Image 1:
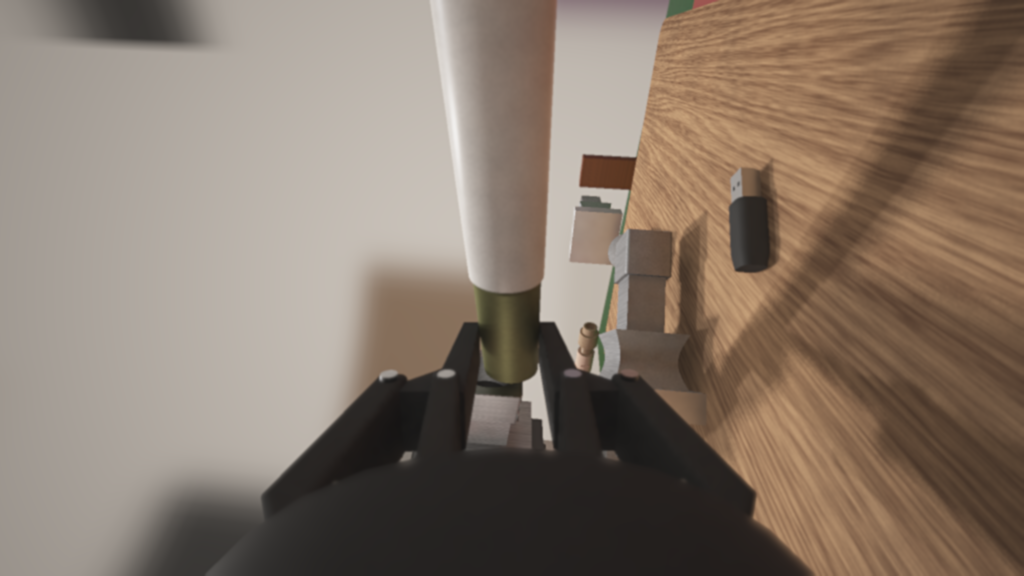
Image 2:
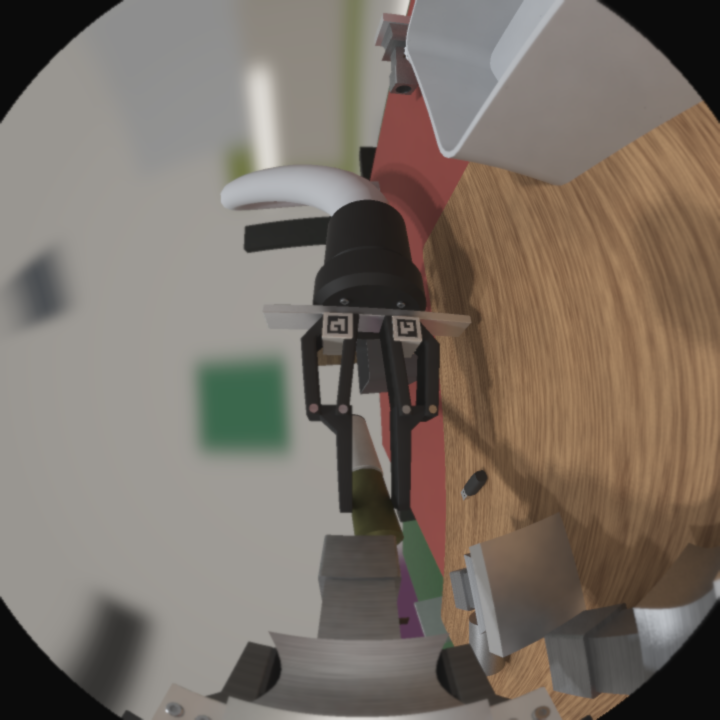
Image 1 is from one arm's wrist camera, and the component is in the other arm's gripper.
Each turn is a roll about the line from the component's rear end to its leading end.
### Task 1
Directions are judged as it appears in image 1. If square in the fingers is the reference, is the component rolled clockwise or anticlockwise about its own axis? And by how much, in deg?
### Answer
0°
